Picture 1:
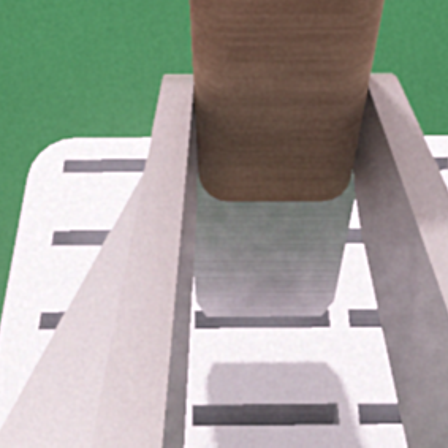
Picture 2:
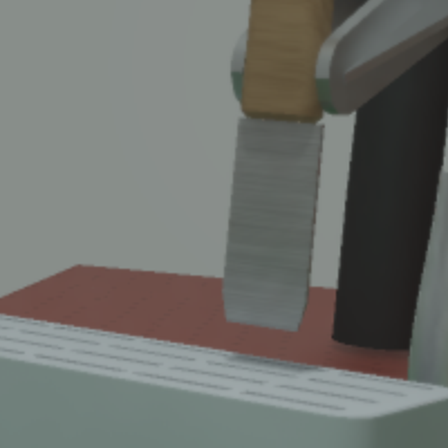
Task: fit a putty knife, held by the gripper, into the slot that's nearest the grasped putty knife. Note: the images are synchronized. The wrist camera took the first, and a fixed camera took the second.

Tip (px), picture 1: (263, 314)
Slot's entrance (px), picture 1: (262, 319)
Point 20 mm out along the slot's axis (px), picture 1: (264, 277)
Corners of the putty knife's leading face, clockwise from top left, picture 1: (207, 312), (319, 311), (320, 315), (207, 316)
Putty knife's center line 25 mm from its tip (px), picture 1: (267, 257)
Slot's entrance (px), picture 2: (251, 369)
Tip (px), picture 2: (261, 326)
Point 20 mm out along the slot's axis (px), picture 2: (258, 295)
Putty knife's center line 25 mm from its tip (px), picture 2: (270, 234)
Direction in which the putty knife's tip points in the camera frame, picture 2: [-0.09, 0.99, -0.04]
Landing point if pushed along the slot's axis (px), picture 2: (257, 368)
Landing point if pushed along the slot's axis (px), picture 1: (262, 336)
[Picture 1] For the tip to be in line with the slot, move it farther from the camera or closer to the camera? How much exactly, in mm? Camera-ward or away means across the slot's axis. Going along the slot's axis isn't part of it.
3 mm farther
